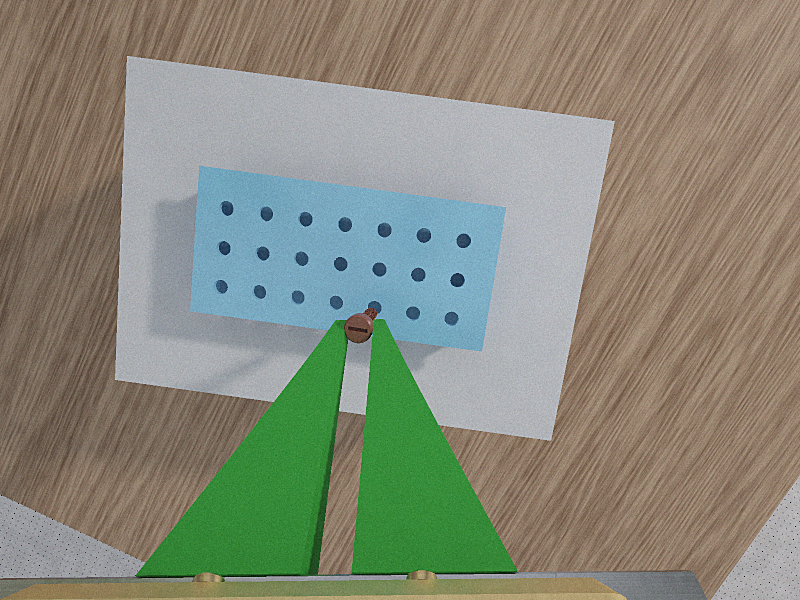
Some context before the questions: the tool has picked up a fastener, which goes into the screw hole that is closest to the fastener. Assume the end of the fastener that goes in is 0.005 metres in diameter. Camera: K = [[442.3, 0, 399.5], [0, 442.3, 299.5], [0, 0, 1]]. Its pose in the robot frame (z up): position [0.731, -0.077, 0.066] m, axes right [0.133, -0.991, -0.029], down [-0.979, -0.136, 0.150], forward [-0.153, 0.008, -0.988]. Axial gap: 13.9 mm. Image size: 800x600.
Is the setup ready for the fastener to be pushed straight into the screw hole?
Not yet. Swing the fastener's tail end 3.9 degrees to the right, pivoting on its tip. Then push it straight in.
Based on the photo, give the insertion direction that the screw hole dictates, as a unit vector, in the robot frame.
[0.00, 0.00, -1.00]
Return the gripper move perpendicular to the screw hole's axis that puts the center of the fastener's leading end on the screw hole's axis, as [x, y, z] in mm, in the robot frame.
[-0.1, -0.2, 0.0]
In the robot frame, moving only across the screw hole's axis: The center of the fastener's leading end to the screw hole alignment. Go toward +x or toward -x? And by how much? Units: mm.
-x, 0.1 mm
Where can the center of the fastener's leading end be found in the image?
(370, 313)
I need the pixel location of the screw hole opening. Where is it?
(374, 308)
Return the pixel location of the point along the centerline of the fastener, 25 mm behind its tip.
(358, 328)
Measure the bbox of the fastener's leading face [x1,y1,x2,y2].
[364, 307, 377, 319]
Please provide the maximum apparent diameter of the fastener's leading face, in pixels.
12 px
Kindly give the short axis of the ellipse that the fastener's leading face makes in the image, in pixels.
12 px
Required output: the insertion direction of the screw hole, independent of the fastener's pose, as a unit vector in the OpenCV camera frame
[0.03, -0.15, 0.99]
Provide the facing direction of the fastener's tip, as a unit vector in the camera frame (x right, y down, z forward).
[0.10, -0.16, 0.98]
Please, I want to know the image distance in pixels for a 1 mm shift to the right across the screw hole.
2.4
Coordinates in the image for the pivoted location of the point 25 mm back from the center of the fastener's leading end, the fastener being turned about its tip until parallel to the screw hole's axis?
(363, 327)
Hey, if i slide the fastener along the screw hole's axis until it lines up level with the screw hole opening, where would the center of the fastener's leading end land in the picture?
(374, 307)
